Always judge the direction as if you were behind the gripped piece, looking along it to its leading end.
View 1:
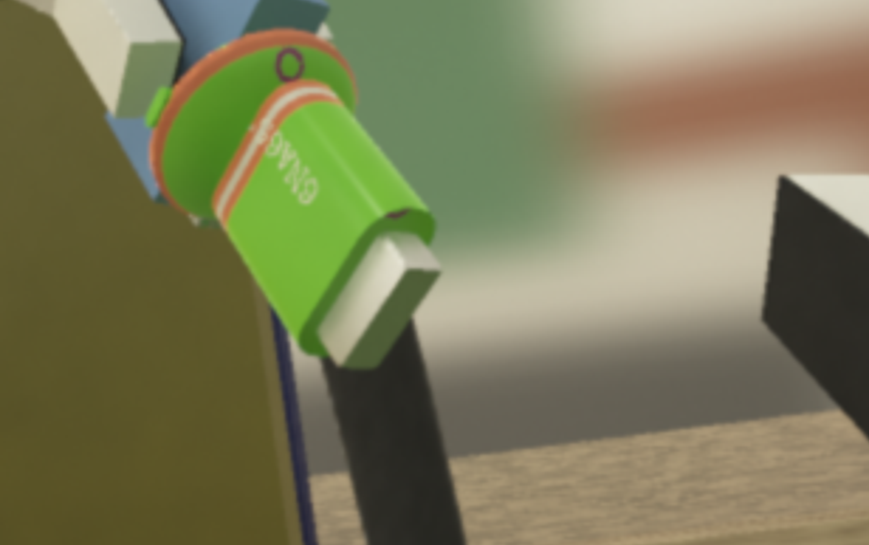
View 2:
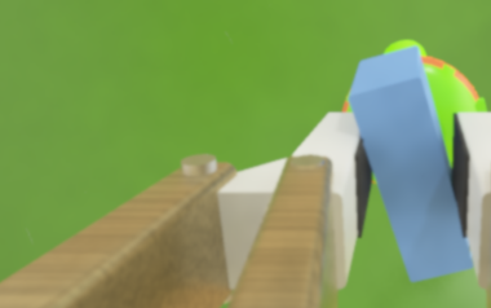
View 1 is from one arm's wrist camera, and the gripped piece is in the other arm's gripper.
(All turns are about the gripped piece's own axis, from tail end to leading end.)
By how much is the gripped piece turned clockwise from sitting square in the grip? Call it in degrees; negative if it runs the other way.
-15

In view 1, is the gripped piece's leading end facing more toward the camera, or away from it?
Toward
